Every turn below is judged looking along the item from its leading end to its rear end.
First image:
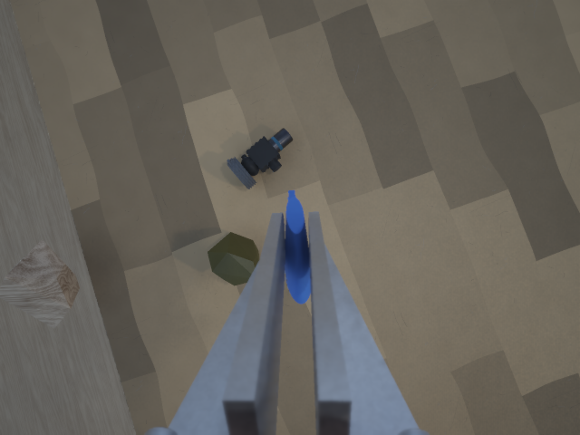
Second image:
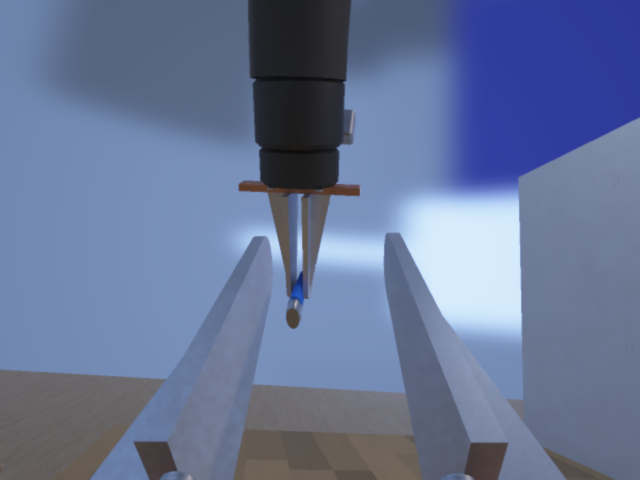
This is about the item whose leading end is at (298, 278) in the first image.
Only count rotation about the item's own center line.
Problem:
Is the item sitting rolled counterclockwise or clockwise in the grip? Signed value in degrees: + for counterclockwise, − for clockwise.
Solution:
-5

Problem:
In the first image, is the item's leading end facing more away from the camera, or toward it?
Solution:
Away
